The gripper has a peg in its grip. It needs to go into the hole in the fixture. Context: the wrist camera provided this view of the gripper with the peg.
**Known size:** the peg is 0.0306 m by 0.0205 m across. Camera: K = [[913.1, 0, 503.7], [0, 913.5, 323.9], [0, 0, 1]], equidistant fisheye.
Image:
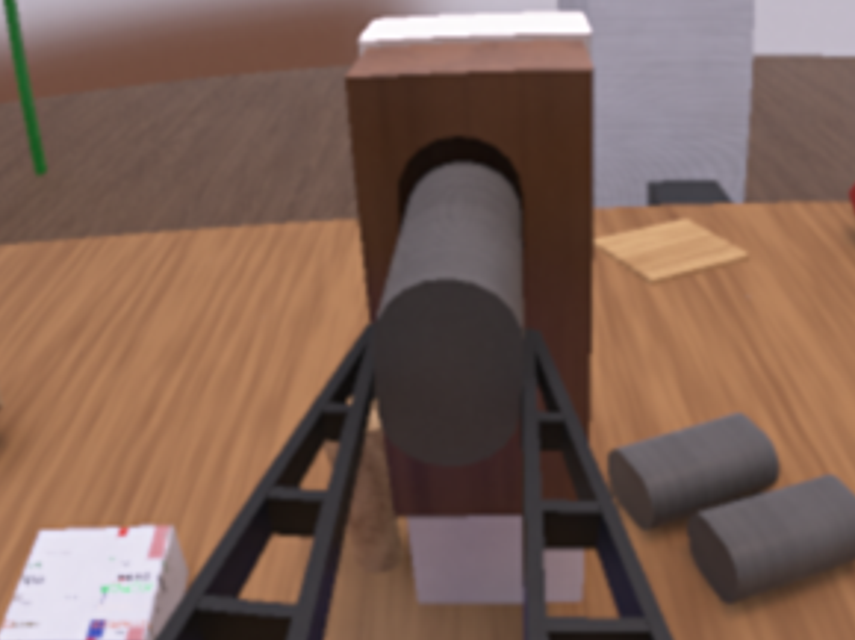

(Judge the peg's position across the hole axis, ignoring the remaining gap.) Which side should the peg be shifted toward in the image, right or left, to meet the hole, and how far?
Left, 1 mm
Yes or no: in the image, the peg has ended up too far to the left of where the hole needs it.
No
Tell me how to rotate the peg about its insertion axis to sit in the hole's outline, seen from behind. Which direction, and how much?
Counterclockwise, 4 degrees
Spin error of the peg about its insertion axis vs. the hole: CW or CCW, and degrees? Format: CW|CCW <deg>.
CW 4
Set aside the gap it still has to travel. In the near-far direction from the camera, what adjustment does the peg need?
Move it nearer the camera.
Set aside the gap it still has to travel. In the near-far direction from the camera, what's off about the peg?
It's too far from the camera.
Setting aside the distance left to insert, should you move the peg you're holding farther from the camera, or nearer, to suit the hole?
Nearer
